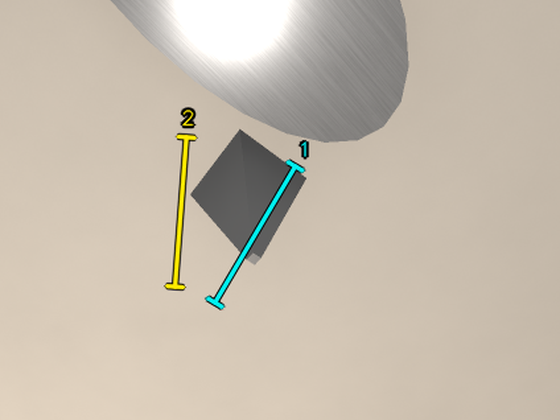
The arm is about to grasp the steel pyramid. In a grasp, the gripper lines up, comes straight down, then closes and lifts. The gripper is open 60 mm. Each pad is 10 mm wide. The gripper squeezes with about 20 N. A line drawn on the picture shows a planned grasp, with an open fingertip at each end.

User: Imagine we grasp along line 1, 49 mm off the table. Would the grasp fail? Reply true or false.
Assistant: false
